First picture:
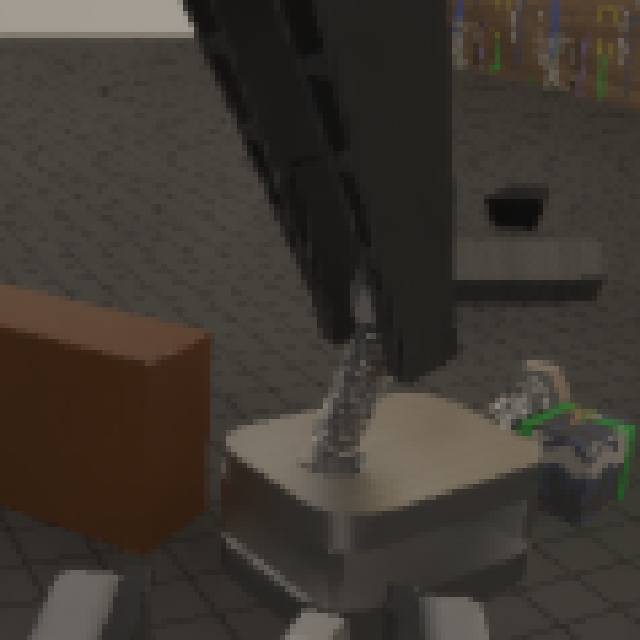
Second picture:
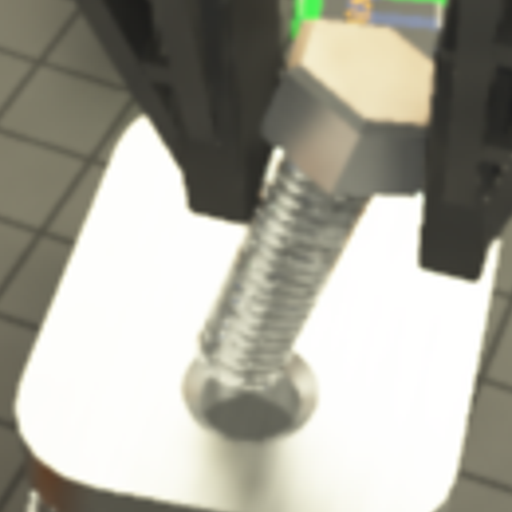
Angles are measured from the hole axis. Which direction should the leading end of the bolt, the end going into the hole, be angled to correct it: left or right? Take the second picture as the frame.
right

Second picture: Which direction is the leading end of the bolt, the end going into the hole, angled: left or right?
left

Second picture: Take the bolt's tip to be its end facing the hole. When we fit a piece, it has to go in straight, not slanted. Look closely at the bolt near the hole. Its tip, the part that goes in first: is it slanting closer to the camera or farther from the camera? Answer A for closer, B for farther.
A

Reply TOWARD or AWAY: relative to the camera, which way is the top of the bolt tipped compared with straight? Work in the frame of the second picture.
AWAY

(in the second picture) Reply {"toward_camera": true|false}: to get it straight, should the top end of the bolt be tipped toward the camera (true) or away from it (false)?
{"toward_camera": true}

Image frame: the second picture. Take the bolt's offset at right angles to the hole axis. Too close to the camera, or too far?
Too far.

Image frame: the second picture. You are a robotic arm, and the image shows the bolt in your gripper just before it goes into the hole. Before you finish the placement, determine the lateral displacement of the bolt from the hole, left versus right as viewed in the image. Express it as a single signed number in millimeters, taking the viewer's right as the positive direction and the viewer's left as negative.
-1.6 mm

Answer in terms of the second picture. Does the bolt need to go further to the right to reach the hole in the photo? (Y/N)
Y
